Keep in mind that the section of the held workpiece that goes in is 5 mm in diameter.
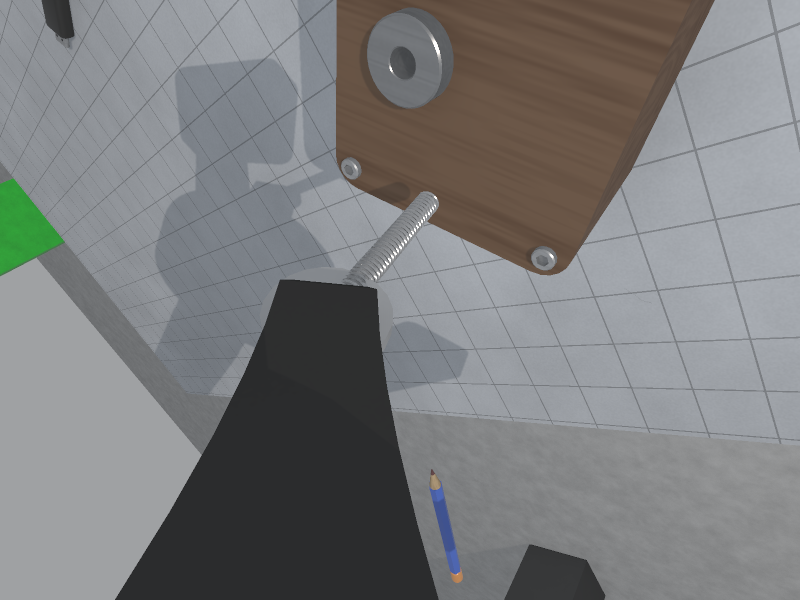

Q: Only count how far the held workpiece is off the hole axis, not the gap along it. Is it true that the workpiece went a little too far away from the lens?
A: Yes

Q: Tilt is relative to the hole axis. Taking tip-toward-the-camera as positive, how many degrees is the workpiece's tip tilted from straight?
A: -5 degrees

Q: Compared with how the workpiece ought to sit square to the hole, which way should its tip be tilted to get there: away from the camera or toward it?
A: Toward it

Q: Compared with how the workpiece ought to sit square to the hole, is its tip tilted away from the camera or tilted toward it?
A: Away from the camera

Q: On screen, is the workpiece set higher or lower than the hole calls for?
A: lower

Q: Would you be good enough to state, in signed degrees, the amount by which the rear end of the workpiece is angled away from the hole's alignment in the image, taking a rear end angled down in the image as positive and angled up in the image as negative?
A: +5°

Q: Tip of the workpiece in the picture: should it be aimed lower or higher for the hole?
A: lower

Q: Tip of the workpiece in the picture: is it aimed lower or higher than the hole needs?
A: higher
